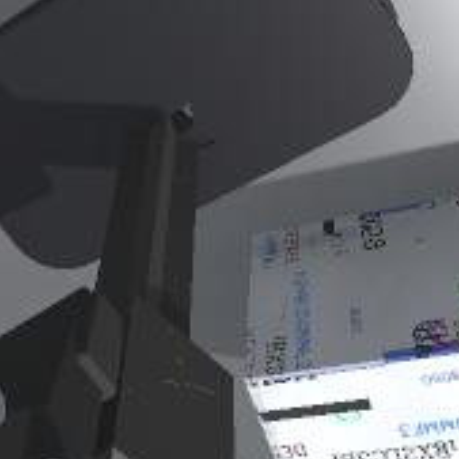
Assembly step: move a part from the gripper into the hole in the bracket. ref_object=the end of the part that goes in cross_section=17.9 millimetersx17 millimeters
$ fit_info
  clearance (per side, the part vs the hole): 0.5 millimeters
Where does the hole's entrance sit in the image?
(174, 138)

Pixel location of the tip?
(160, 143)

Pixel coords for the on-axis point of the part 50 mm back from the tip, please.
(139, 310)

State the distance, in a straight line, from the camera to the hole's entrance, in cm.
18.5 cm

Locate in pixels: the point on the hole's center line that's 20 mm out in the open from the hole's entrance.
(161, 183)

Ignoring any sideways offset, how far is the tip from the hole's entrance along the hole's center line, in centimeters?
0.12 cm

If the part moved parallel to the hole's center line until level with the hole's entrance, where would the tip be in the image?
(161, 140)

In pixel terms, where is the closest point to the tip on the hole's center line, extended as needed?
(174, 140)

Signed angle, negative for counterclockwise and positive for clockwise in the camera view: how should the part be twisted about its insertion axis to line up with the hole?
7.1°

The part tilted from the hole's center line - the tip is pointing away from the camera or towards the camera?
towards

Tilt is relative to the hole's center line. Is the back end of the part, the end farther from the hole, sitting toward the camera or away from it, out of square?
Away from it
